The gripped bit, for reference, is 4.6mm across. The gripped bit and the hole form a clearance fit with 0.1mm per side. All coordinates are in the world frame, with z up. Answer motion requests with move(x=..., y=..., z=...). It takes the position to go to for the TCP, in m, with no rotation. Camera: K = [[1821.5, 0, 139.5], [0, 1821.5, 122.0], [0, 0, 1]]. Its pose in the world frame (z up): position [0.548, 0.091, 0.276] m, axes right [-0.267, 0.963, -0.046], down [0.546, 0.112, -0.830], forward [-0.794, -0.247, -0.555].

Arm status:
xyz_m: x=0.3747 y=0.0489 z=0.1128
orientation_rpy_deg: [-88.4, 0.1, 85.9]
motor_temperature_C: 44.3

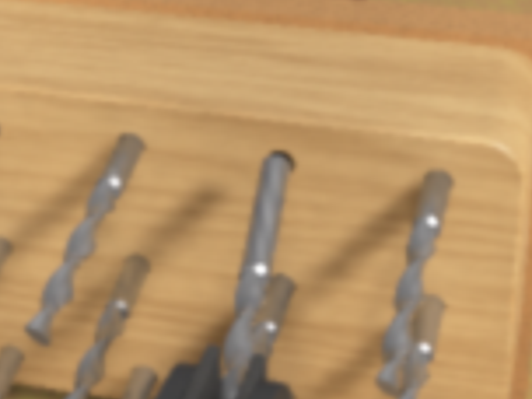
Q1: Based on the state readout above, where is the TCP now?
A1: x=0.3747 y=0.0489 z=0.1128
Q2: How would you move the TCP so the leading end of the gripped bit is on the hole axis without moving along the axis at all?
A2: move(x=0.3747, y=0.0472, z=0.1050)
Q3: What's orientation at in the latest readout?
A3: [-88.4, 0.1, 85.9]
